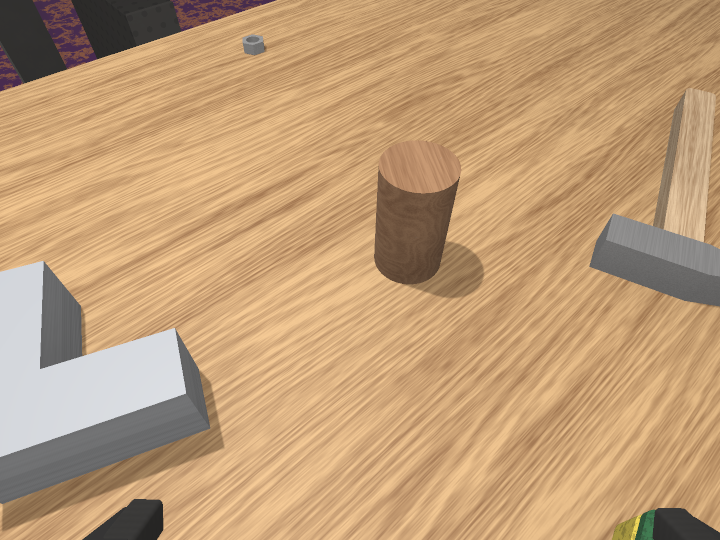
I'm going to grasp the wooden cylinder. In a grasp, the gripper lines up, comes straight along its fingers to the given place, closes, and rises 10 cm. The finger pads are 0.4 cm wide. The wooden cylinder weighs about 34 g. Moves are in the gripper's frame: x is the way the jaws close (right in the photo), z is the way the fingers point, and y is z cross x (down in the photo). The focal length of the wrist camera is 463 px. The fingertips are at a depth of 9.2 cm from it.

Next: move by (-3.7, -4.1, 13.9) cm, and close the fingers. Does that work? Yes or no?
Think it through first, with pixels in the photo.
Open fingertips: (205, 253) and (404, 256)
Their height above the table: 1.3 cm
Way in: a finger hits the wooden cylinder at (413, 252).
Answer: No
